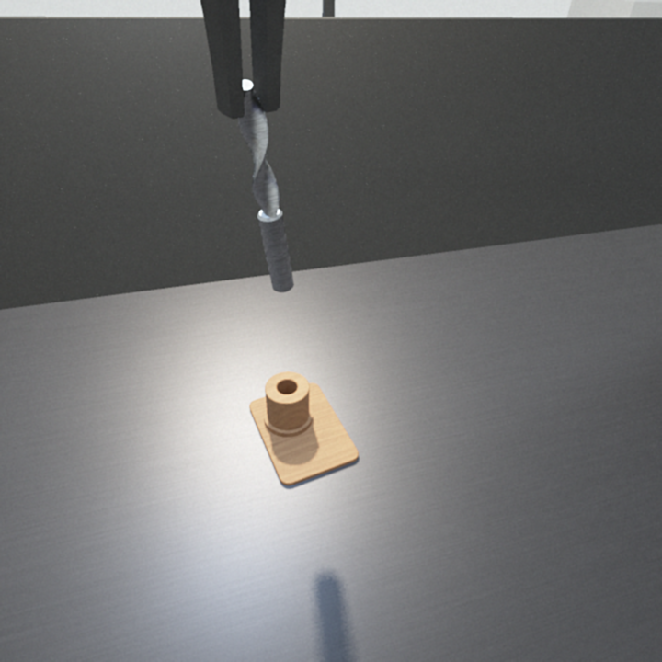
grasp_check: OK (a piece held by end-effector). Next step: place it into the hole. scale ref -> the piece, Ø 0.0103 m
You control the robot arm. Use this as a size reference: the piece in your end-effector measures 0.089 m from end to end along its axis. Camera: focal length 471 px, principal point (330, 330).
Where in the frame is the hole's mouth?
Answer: (287, 386)
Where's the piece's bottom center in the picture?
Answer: (283, 287)
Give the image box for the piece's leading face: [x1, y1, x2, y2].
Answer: [274, 281, 292, 292]
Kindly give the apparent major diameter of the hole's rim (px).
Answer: 21 px
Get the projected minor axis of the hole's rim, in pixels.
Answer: 15 px
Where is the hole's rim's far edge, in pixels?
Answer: (286, 379)
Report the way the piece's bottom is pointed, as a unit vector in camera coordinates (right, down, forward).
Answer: [0.07, 0.70, 0.71]
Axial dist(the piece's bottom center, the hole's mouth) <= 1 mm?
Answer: no
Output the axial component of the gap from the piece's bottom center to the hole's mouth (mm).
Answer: 70.0 mm
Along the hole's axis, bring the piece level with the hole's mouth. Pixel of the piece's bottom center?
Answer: (287, 390)
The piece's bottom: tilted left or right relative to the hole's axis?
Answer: right
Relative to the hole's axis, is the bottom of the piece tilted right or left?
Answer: right
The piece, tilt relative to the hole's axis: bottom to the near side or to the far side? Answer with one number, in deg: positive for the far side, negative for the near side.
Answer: 6
